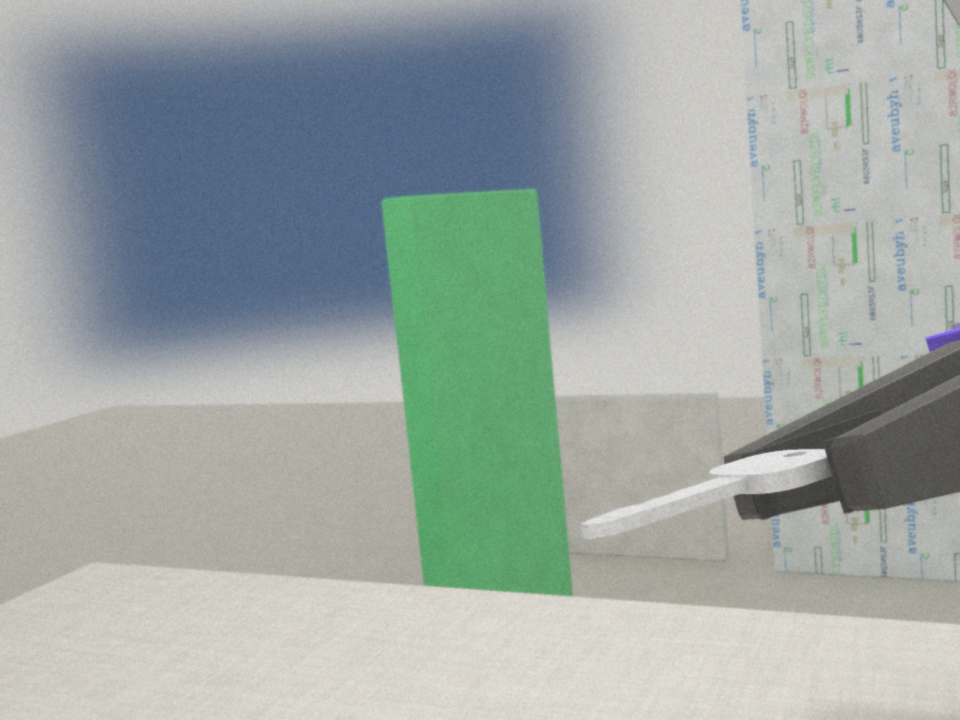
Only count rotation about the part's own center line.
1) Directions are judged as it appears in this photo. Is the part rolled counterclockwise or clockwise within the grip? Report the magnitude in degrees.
Clockwise, 6.0°
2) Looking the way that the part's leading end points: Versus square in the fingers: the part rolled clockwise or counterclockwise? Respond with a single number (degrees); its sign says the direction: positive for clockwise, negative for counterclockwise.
-6.0
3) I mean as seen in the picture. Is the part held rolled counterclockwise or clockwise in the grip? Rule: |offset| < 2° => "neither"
Clockwise
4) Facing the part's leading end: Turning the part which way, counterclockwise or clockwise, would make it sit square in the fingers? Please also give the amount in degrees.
Counterclockwise, 6.0°
